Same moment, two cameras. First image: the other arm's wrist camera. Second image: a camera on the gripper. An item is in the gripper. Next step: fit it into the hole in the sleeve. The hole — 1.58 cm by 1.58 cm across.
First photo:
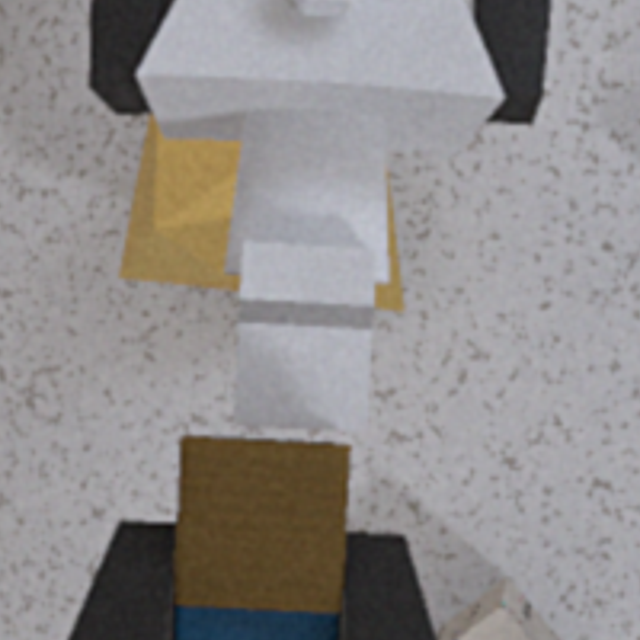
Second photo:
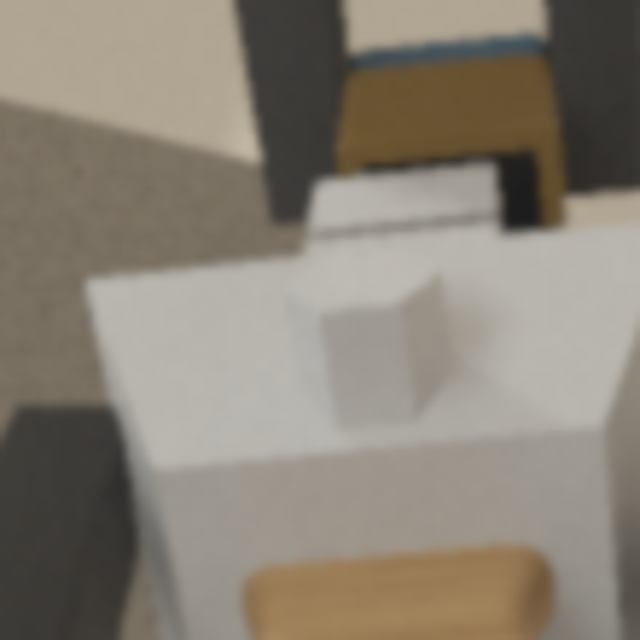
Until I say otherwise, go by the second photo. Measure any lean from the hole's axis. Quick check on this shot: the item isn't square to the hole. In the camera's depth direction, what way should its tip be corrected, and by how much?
Toward the camera, 2.6°
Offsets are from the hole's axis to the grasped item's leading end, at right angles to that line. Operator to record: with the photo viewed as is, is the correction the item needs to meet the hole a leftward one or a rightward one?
Rightward
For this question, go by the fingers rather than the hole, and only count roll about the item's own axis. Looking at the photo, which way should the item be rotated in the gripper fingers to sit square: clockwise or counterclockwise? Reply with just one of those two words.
clockwise
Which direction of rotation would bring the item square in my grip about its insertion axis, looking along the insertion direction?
Clockwise
